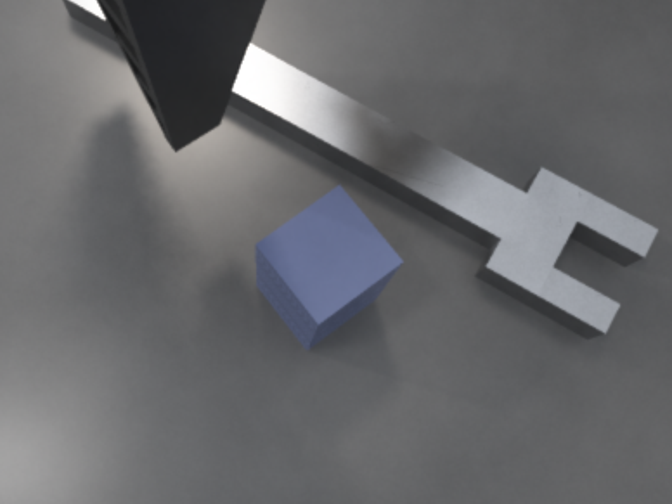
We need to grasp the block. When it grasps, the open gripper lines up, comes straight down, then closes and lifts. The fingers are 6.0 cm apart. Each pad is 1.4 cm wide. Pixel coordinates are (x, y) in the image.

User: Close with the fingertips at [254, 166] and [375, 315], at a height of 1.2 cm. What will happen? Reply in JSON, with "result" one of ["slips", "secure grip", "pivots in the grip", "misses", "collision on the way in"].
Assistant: {"result": "secure grip"}
